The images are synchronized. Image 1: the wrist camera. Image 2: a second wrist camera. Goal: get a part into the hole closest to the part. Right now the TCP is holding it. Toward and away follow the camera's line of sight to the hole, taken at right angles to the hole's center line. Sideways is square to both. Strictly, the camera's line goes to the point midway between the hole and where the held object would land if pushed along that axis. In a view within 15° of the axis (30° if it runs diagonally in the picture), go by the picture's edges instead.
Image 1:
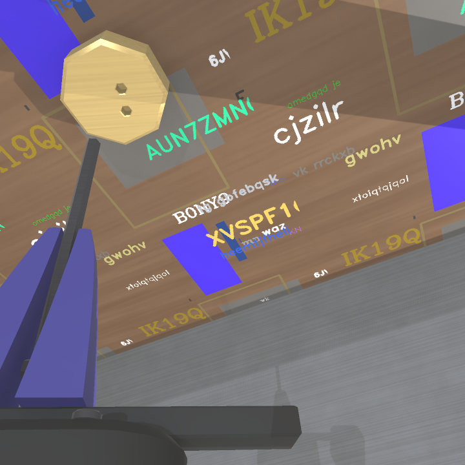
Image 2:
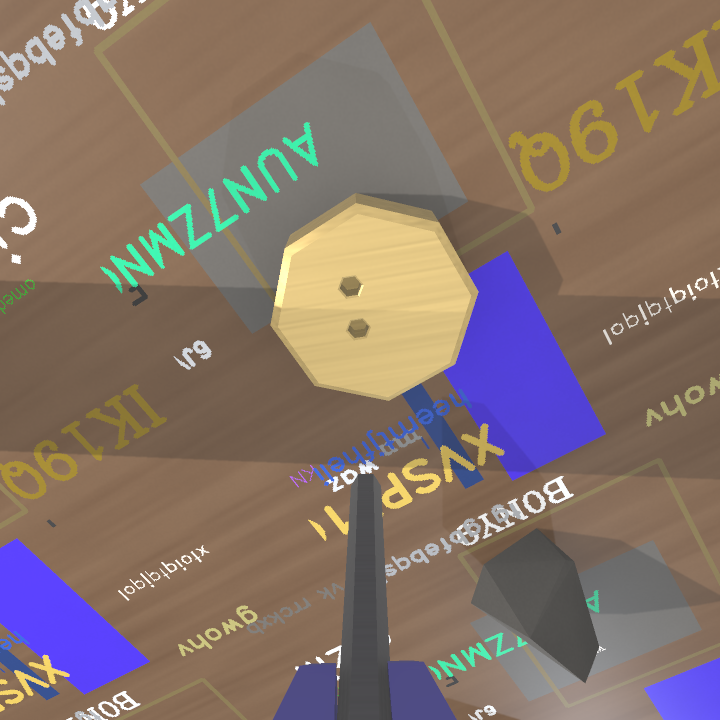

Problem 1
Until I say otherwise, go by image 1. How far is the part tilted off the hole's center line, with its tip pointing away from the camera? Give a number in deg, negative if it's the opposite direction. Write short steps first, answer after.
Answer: Tip at [93, 142]
50 mm back along its center line: [65, 258]
If it were straight, that would be at [55, 234]
The difference has a component of 22.1 px farther from the camera
At about 2.7 px/mm, that's 22.1 / 2.7 = 8.2 mm
Its rear end leans asin(8.2 / 50) = 9° that way, so its tip points closer to the camera
Answer: -9
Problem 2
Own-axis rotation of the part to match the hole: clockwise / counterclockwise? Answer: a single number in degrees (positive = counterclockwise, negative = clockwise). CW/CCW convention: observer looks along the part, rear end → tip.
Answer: 8
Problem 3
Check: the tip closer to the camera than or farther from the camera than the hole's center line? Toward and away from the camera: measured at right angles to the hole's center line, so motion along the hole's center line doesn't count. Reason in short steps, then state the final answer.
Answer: Image 1: tip at [93, 142], hole at [121, 89]
Image 2: tip at [365, 485], hole at [358, 329]
Let g be the gap along the axis, d the offset away from image 1's camera, and s the offset to the right in image 1
s ≈ -1.9 mm
In image 1 it looks 20.8 mm out along the axis: 0.39 g + 0.92 d + 0.01 s = 20.8
In image 2 it looks 24.9 mm out along the axis: 0.36 g - 0.85 d - 0.39 s = 24.9
Solving: g = 60.2 mm, d = -2.9 mm
Answer: closer
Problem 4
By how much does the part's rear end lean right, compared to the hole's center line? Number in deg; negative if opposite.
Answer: 5
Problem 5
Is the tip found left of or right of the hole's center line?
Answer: left
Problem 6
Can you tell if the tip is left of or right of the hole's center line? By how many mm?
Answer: 1.9 mm left
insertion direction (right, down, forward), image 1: [-0.07, -0.64, 0.76]
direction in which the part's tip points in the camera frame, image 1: [-0.06, -0.78, 0.63]
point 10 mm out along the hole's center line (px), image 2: [358, 344]
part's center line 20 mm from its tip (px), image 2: [365, 551]
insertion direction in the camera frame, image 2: [-0.01, -0.41, 0.91]
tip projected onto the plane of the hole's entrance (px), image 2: [361, 341]
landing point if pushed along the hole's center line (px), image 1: [119, 81]
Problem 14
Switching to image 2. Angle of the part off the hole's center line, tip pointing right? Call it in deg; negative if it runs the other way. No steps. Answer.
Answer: 1
